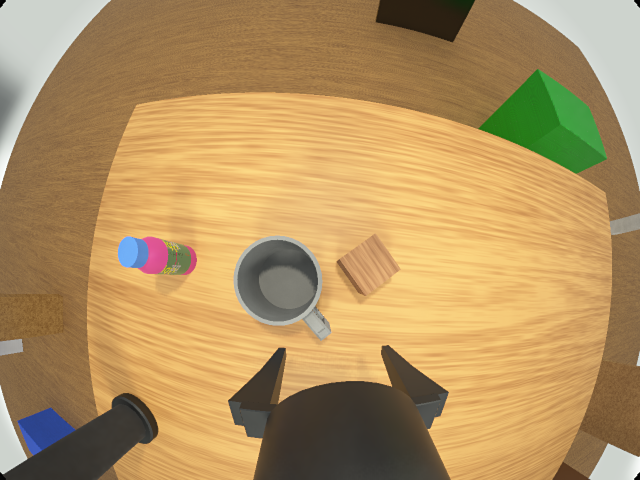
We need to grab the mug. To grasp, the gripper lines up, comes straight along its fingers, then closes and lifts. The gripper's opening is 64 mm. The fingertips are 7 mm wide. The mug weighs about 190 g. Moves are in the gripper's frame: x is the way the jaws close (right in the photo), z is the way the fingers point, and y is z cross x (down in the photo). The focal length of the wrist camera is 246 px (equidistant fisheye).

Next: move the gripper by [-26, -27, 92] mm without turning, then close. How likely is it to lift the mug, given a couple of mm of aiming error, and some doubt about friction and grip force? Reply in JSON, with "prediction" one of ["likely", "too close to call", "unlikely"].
{"prediction": "likely"}

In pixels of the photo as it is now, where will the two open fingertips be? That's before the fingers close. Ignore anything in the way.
[270, 276] and [335, 276]
